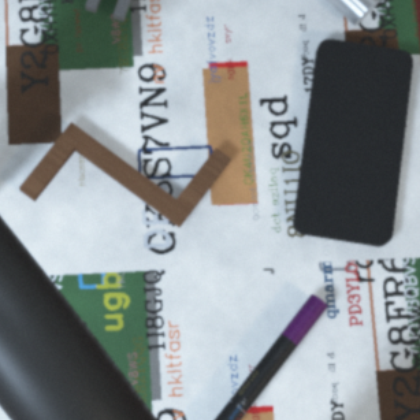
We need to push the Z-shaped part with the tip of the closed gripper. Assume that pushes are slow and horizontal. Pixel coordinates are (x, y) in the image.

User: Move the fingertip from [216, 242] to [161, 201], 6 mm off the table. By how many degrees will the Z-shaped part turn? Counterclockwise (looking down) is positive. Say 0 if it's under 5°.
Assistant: 0
